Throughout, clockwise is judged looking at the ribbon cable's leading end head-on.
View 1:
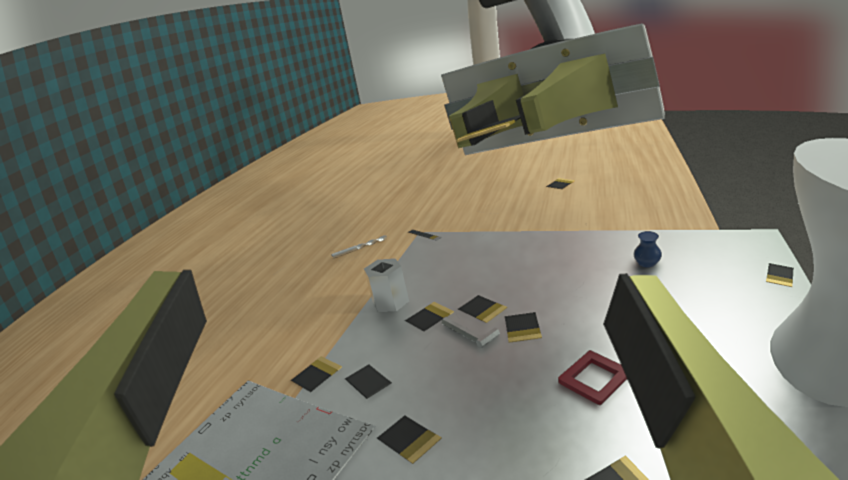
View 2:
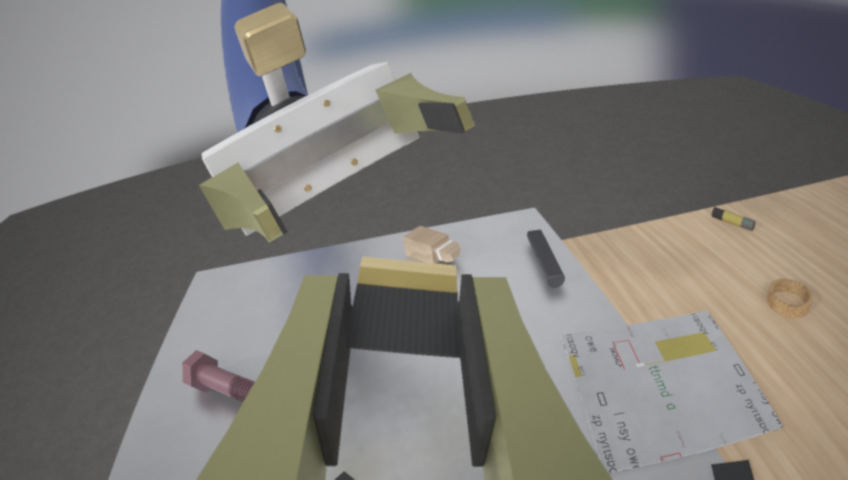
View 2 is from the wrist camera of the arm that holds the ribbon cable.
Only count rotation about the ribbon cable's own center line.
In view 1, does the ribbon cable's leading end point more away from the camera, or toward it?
Toward

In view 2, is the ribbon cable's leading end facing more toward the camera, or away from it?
Away

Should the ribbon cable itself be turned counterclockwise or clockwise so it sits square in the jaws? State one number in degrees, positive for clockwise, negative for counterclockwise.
+5
